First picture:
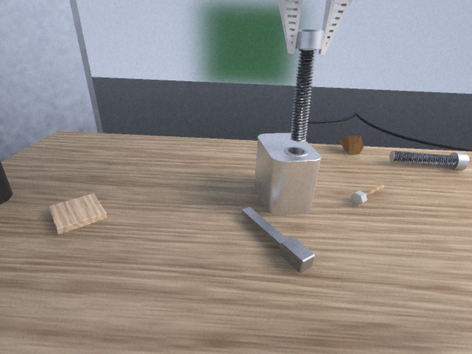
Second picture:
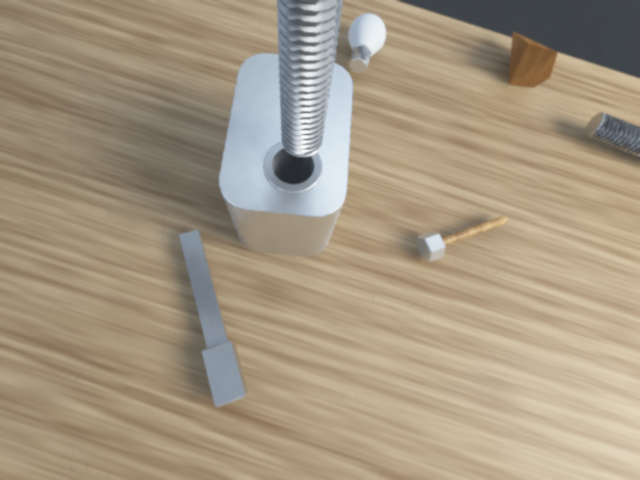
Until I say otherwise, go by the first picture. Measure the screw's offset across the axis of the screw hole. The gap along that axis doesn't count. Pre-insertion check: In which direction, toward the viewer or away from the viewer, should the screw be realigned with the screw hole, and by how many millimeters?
Toward the viewer, 6.1 mm
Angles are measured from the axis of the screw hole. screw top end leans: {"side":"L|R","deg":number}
{"side":"L","deg":2}
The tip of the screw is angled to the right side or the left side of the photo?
It is angled to the right side.
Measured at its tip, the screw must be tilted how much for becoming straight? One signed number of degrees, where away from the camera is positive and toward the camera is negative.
+3°
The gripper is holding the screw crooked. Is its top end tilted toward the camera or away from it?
away
